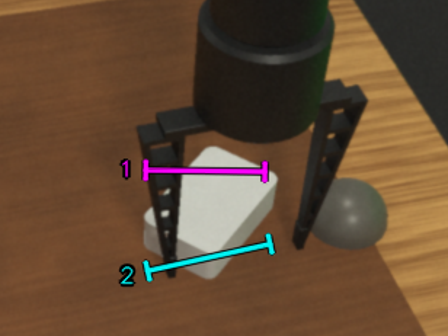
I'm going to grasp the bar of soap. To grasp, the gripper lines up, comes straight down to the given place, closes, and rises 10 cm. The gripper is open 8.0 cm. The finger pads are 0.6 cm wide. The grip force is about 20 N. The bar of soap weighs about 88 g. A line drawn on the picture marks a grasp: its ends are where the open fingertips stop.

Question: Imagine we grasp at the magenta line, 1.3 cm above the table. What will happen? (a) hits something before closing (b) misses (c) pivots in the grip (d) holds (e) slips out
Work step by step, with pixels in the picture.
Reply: Open fingertips: (145, 170) and (264, 171)
Way in: clear.
The fingers overlap it by 1.1 cm from their tips.
They meet a corner or a slope.
That's too steep for friction to hold.
Answer: e
